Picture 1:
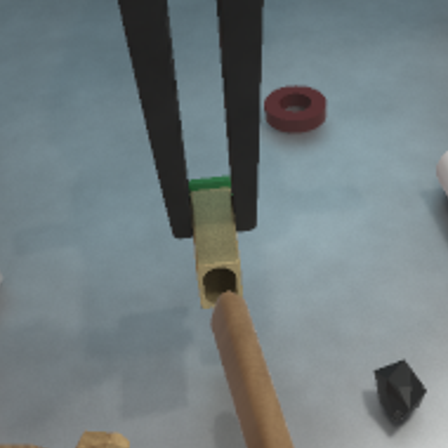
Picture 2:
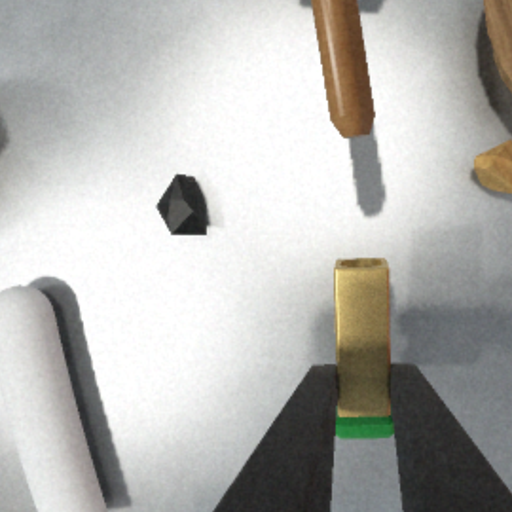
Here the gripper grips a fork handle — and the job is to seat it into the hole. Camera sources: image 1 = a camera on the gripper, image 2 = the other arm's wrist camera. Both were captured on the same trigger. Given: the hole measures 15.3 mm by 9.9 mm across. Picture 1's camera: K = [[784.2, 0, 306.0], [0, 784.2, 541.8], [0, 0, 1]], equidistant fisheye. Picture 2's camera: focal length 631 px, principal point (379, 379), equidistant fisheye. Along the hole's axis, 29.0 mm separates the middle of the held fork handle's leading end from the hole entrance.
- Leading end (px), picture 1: (224, 302)
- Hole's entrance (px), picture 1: (220, 286)
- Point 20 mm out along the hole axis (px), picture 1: (225, 336)
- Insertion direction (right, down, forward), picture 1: [-0.14, -0.89, 0.44]
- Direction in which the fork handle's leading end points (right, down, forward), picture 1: [-0.27, -0.86, 0.43]
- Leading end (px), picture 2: (356, 136)
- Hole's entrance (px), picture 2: (361, 262)
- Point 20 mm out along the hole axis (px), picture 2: (359, 180)
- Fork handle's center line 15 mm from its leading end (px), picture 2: (344, 65)
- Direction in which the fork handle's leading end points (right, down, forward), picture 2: [0.15, 0.94, 0.31]
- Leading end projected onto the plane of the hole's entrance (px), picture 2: (358, 278)
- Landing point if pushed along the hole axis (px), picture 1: (216, 228)

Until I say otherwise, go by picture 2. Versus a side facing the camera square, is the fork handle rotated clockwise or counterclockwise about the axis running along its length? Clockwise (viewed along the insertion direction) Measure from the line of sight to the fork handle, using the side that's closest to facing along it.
Clockwise

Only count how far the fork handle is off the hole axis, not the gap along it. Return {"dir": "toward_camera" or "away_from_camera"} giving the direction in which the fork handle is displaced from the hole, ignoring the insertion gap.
{"dir": "toward_camera"}

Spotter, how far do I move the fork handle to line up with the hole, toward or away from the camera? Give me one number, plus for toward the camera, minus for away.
-22.7 mm

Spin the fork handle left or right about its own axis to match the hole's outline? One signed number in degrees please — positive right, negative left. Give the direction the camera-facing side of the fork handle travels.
25

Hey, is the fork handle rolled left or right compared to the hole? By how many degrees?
Left, 25 deg

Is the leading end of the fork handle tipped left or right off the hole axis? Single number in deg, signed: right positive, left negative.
8

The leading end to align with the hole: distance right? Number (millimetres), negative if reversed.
0.7

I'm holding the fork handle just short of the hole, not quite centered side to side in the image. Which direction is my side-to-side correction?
Rightward.
